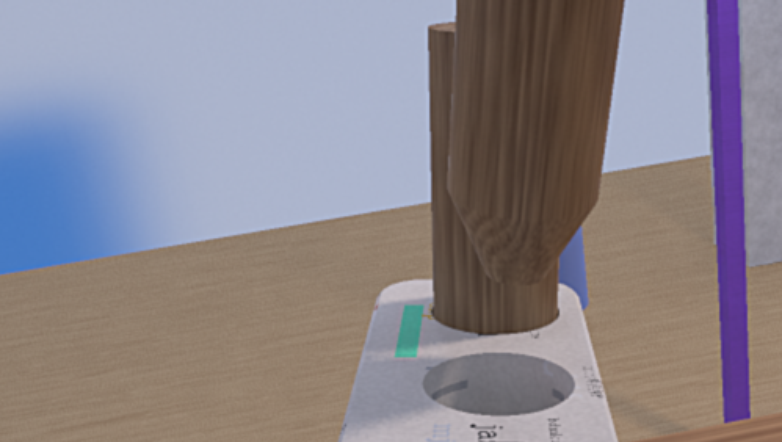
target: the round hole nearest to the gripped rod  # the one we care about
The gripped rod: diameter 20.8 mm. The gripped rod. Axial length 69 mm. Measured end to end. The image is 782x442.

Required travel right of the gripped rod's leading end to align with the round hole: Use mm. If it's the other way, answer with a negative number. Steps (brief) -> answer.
Tip at [515, 272], round hole at [498, 382]
Gap along the axis ≈ 13.3 mm
Pushed straight in, it lands at [513, 357]
Its miss has a component of 14.9 px right
Scale that way ≈ 6.91 px/mm
Offset = 14.9 / 6.91 = 2.2 mm
So: -2.2
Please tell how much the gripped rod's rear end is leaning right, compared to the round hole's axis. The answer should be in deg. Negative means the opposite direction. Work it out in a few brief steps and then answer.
Tip at [515, 272]
30 mm back along its center line: [534, 59]
If it were straight, that would be at [518, 54]
The difference has a component of 15.7 px right
At about 7.74 px/mm, that's 15.7 / 7.74 = 2.0 mm
Its rear end leans asin(2.0 / 30) = 4° that way, so its tip points left
So: +4
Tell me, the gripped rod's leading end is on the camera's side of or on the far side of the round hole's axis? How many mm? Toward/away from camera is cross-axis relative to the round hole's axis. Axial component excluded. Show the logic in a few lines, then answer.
Tip at [515, 272], round hole at [498, 382]
Gap along the axis ≈ 13.3 mm
Pushed straight in, it lands at [513, 357]
Its miss has a component of 24.5 px away from the camera
Scale that way ≈ 2.79 px/mm
Offset = 24.5 / 2.79 = 8.8 mm
So: far side, 8.8 mm
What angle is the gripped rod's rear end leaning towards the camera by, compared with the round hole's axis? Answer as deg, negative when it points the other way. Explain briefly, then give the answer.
If it were straight, the gripped rod would be seen about 72° from end-on
It's seen about 65° from end-on
Its rear end leans 72 - 65 = 7° towards the camera, so its tip points away from the camera
So: +7
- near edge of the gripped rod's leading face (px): [515, 285]
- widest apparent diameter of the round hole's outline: 152 px
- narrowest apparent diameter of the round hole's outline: 63 px
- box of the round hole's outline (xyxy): [422, 352, 574, 415]
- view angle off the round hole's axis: 65 degrees
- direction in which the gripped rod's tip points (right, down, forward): [-0.06, 0.85, 0.52]
